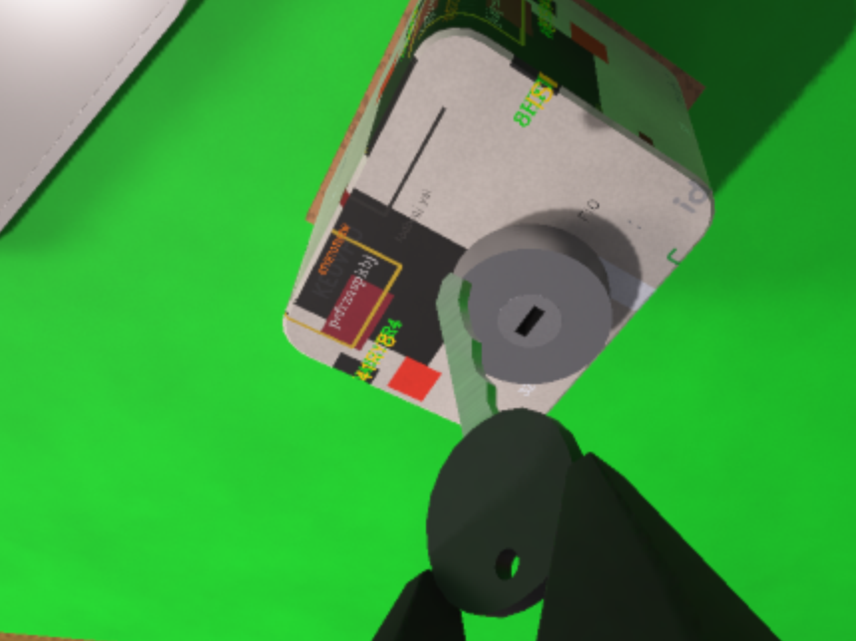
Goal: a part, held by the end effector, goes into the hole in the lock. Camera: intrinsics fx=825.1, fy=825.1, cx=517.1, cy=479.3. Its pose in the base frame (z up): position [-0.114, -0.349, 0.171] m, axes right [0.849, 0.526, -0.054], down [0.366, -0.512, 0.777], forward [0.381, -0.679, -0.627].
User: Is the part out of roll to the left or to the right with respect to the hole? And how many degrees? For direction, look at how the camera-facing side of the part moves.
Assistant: Right, 12.6°

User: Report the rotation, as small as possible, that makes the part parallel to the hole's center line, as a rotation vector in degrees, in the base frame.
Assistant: [-4, -16, 1]

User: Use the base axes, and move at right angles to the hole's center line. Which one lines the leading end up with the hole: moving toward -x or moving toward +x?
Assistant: +x

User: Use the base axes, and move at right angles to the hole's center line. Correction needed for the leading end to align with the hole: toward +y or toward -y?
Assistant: -y

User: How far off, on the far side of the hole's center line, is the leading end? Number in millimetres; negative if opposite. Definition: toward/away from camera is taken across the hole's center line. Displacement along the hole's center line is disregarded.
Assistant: -23.3

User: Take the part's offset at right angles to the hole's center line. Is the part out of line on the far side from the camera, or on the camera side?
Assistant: On the camera side, 23.3 mm.

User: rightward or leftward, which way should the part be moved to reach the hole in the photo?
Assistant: rightward

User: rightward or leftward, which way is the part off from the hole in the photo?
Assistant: leftward

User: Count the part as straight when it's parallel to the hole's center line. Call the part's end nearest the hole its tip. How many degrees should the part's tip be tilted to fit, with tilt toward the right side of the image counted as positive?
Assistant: 12.6°

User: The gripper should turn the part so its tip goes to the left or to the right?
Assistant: So the tip goes to the right.

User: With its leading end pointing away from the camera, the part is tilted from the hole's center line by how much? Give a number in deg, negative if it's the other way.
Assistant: -11.1

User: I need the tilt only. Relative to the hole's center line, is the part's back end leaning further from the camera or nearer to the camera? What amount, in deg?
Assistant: Further, 11.1°

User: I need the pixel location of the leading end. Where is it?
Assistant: (451, 279)

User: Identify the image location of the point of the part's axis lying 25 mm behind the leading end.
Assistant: (479, 407)

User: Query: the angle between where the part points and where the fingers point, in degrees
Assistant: 17.5°

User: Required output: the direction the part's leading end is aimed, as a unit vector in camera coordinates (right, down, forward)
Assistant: [-0.20, -0.84, 0.51]

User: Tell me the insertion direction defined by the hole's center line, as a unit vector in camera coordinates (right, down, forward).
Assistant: [0.01, -0.73, 0.68]

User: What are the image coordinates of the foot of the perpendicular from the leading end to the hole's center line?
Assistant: (529, 397)

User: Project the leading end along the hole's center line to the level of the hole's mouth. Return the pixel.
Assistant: (459, 206)

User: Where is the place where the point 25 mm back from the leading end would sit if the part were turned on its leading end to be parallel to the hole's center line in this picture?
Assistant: (439, 384)
